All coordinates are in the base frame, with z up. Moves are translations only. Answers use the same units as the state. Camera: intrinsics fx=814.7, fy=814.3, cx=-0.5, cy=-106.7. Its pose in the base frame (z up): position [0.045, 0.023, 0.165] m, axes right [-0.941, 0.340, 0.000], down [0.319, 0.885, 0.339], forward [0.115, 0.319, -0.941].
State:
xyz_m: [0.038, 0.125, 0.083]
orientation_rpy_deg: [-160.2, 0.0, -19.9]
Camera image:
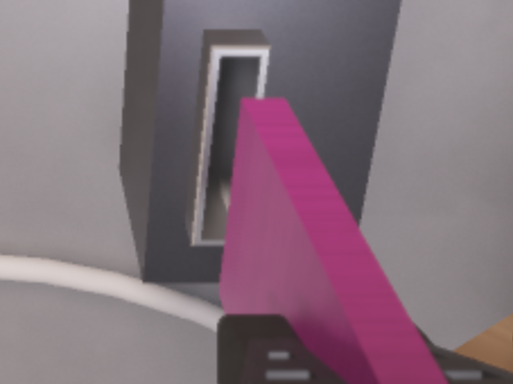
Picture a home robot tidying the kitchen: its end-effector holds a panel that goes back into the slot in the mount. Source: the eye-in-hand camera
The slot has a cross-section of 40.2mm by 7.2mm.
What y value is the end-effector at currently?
0.125 m

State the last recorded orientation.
[-160.2, 0.0, -19.9]

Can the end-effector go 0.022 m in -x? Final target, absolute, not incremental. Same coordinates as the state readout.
[0.016, 0.125, 0.083]
